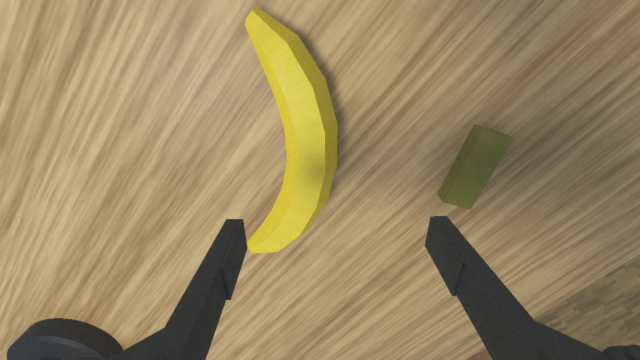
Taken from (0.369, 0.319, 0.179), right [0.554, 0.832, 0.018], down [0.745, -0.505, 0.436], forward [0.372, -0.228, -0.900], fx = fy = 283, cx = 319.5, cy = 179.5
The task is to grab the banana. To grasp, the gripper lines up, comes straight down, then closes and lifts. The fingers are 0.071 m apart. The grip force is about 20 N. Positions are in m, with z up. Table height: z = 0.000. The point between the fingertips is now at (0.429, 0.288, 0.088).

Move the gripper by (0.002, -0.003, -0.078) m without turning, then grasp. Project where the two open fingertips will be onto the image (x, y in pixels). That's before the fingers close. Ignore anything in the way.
(270, 163) and (381, 162)

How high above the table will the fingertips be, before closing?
0.010 m

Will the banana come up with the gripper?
Yes
